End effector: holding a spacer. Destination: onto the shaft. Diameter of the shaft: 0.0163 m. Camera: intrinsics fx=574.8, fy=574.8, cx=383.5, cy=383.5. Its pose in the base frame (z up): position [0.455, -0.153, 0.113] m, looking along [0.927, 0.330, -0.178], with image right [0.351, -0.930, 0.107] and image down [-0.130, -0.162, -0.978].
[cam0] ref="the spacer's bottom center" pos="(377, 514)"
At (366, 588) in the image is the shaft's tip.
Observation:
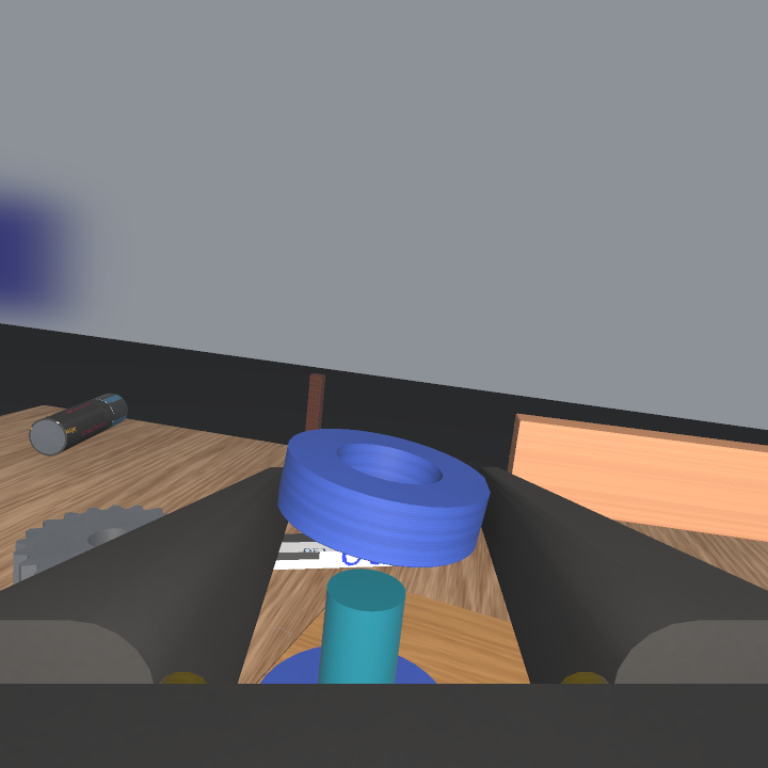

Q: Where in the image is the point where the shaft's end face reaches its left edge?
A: (327, 584)

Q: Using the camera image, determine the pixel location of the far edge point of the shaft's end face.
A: (368, 569)

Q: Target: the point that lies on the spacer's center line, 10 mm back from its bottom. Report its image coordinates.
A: (387, 471)

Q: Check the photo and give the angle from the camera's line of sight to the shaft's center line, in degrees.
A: 60°

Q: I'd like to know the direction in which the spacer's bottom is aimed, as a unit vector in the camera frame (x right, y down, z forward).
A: [-0.22, 0.96, 0.17]

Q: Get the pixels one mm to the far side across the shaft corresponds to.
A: 2.6

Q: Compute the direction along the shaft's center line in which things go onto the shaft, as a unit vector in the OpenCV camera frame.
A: [-0.11, 0.98, 0.18]

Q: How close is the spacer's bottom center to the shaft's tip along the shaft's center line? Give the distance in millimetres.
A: 13 mm

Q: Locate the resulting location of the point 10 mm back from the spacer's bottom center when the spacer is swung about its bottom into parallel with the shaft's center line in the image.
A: (382, 470)

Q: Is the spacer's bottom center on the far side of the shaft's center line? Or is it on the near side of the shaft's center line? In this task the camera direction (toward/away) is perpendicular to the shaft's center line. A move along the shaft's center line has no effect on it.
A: Far side

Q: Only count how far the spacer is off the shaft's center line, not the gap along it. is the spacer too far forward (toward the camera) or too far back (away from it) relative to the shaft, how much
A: too far back, 8 mm

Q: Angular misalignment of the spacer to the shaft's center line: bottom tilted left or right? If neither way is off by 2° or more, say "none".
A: Left

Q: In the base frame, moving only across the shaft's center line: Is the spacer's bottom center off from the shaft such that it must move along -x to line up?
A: Yes

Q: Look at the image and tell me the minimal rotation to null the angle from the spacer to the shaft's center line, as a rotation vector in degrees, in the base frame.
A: [-6, -3, 0]

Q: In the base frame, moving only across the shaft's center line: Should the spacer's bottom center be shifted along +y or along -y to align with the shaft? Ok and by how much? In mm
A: -y, 2 mm

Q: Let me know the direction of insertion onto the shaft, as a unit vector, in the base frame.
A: [0.00, 0.00, -1.00]

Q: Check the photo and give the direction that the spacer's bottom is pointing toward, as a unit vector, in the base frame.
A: [-0.04, 0.11, -0.99]

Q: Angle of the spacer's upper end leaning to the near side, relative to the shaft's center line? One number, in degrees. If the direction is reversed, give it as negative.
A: 0
